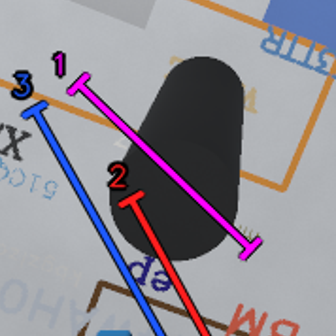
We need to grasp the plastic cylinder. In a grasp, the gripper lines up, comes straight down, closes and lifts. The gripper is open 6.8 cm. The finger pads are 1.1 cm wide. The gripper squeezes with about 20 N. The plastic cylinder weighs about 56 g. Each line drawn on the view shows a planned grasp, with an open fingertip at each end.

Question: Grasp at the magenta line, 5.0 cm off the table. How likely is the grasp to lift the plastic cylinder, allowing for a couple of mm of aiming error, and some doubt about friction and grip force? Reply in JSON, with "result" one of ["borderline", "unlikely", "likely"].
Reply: {"result": "likely"}
